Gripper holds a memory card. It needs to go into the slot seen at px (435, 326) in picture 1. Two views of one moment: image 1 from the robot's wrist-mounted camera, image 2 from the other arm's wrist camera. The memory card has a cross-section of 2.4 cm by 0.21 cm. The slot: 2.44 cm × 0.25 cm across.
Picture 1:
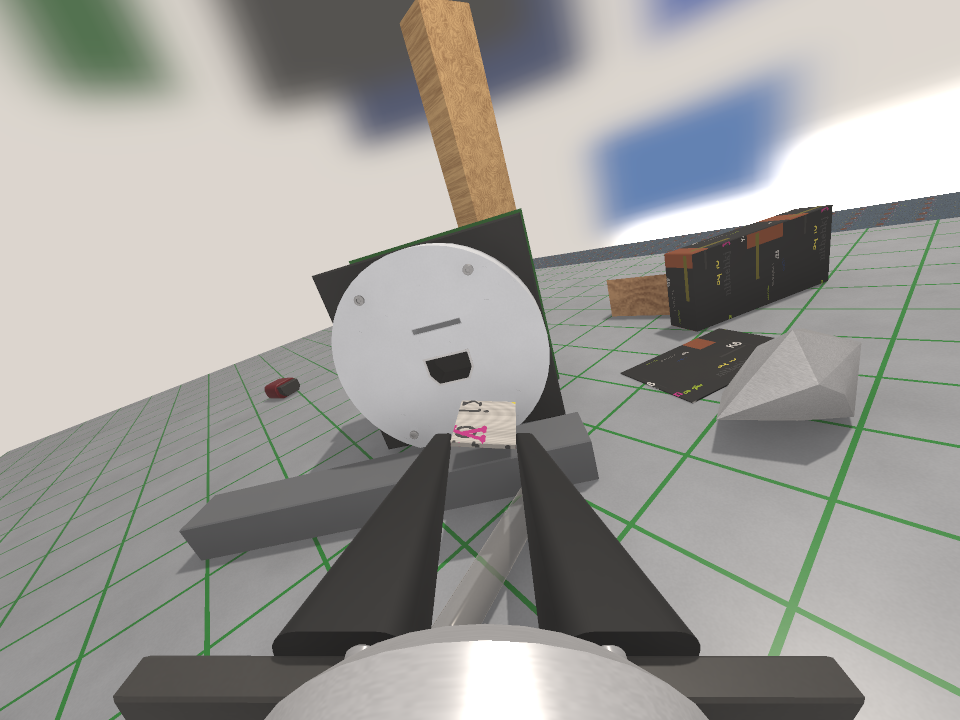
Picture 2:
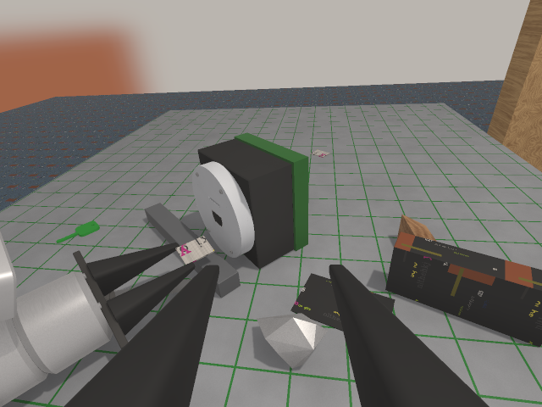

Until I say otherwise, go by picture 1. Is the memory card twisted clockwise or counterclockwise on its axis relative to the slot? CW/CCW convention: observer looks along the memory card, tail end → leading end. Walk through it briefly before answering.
Across its leading end, its midline runs from x=462, y=402 to x=515, y=403
Matched to the slot, that would run from x=463, y=408 to x=514, y=397
So it's rolled about 15° clockwise
So: Clockwise

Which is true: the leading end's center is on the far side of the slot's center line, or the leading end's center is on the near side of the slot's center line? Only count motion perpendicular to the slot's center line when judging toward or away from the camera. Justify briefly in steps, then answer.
Picture 1: leading end at x=488, y=402, slot at x=435, y=326
Picture 2: leading end at x=209, y=243, slot at x=214, y=201
Let g be the gap along the axis, d the offset away from picture 1's camera, and s the offset to the right in picture 1
s ≈ 34.8 mm
In picture 1 it looks 14.3 mm out along the axis: 0.35 g + 0.9 d - 0.27 s = 14.3
In picture 2 it looks 21.7 mm out along the axis: 0.94 g + 0.31 d - 0.13 s = 21.7
Solving: g = 22.0 mm, d = 17.8 mm
So: Far side
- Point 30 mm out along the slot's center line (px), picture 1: x=420, y=348
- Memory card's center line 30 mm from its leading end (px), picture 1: x=483, y=442
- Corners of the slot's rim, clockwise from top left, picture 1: x=411, y=330, x=459, y=318, x=460, y=323, x=413, y=335
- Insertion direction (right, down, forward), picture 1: [0.09, -0.37, 0.92]
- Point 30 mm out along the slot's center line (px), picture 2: x=188, y=212
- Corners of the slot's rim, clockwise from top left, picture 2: x=208, y=196, x=219, y=205, x=219, y=207, x=209, y=198
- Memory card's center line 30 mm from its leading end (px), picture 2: x=182, y=256
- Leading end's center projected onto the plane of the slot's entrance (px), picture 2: x=227, y=234
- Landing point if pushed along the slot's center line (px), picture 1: x=491, y=381
